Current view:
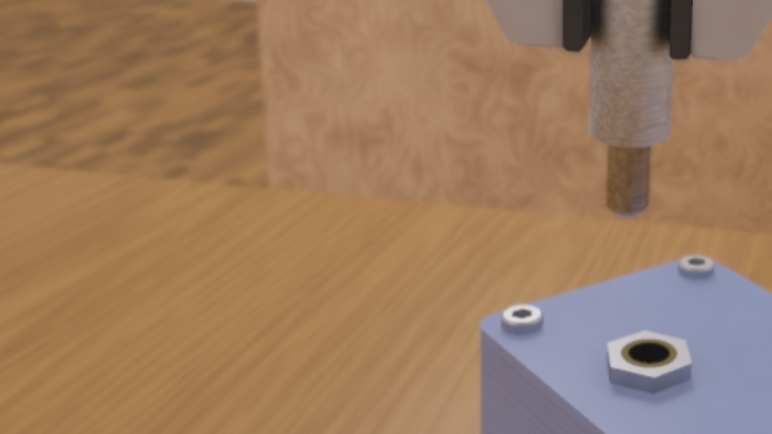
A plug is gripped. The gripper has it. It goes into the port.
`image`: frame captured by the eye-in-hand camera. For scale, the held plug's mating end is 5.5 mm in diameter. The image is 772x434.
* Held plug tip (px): x=627, y=209
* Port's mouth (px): x=649, y=353
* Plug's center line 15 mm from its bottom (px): x=630, y=100
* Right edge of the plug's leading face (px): x=642, y=209
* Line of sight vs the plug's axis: 61 degrees
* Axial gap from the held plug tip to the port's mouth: 24.0 mm
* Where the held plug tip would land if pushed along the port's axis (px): x=621, y=375
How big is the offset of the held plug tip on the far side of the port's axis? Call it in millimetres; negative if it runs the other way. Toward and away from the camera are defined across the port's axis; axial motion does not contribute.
-6.0
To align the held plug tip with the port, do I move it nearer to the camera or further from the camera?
Further
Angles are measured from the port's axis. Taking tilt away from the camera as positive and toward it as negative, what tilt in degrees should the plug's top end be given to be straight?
+7°
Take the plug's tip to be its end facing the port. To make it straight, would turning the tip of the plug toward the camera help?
Yes
